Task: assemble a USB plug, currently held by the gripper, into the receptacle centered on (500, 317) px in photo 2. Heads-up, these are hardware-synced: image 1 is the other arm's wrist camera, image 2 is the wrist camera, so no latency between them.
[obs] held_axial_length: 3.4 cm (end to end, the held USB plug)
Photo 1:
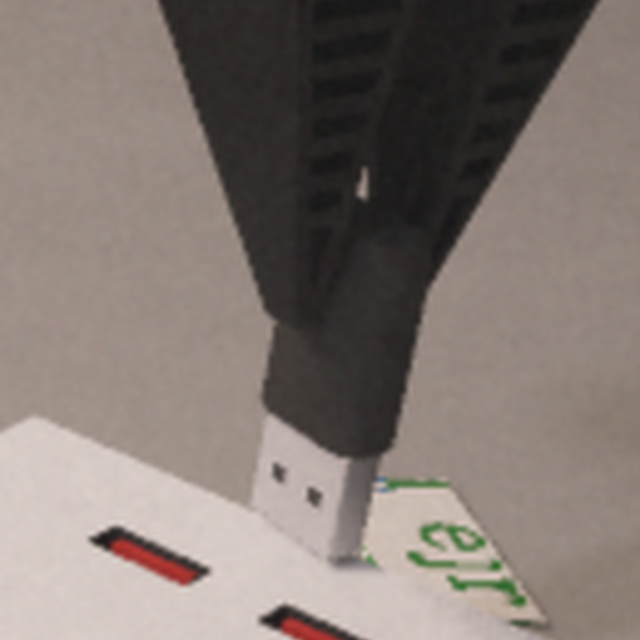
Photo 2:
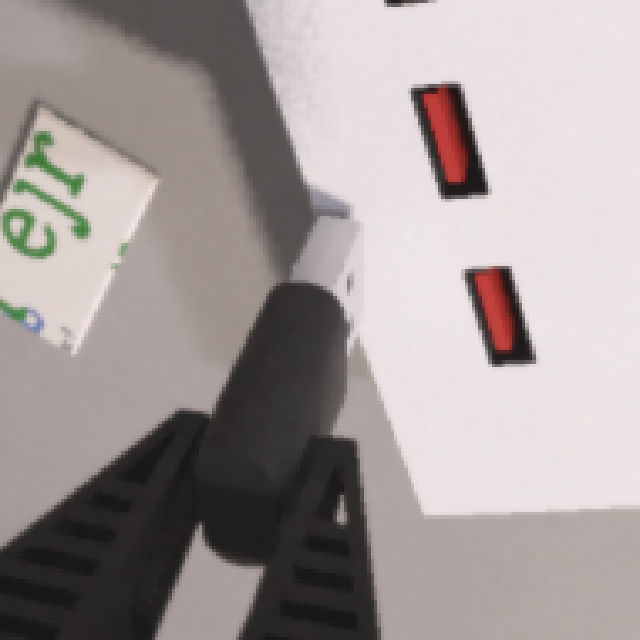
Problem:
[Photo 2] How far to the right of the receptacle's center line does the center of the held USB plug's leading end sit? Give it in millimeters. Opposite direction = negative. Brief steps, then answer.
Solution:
Leading end at (341, 267), receptacle at (500, 317)
Gap along the axis ≈ 1.3 mm
Pushed straight in, it lands at (344, 258)
Its miss has a component of 166.2 px to the left
Scale that way ≈ 10.23 px/mm
Offset = 166.2 / 10.23 = 16.2 mm
So: -16.2

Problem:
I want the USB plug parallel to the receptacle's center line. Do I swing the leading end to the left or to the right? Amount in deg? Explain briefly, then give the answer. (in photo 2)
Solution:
Leading end at (341, 267)
30 mm back along its center line: (251, 477)
If it were straight, that would be at (257, 483)
The difference has a component of 6.9 px to the left
At about 12.08 px/mm, that's 6.9 / 12.08 = 0.6 mm
Its tail end leans asin(0.6 / 30) = 1° that way, so its leading end points to the right
So: Left, 1°

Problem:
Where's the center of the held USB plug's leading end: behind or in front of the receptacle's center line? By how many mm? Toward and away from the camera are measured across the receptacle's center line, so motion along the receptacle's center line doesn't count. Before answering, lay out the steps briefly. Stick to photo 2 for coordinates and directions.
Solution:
Photo 2: leading end at (341, 267), receptacle at (500, 317)
Photo 1: leading end at (304, 529), receptacle at (149, 555)
Let g be the gap along the axis, d the offset away from photo 2's camera, and s the offset to the right in photo 2
s ≈ -16.2 mm
In photo 2 it looks -0.9 mm out along the axis: 0.65 g + 0.76 d + 0.06 s = -0.9
In photo 1 it looks 4.5 mm out along the axis: 0.86 g + 0.45 d - 0.24 s = 4.5
Solving: g = 1.2 mm, d = -0.9 mm
So: In front, 0.9 mm

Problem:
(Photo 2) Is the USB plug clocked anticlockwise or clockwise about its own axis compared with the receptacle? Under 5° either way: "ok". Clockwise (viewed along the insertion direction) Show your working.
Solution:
Across its leading end, its midline runs from (319, 263) to (363, 270)
Matched to the receptacle, that would run from (320, 268) to (363, 265)
So it's rolled about 16° clockwise
So: Clockwise

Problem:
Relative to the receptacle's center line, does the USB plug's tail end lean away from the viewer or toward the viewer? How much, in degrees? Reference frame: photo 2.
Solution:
Toward, 1°
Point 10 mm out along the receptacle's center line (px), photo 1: (161, 469)
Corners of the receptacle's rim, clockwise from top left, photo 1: (84, 540), (115, 524), (215, 570), (185, 588)
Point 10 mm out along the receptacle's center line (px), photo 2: (483, 384)
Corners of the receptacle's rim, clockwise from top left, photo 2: (461, 269), (510, 265), (538, 363), (490, 367)
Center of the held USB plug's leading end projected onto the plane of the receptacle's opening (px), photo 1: (302, 540)

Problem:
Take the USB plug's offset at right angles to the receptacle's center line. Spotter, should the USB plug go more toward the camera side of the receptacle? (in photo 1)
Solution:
Yes

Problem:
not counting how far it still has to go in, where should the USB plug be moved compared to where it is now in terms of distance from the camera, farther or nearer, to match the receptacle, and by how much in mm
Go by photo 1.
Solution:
nearer, 7.2 mm
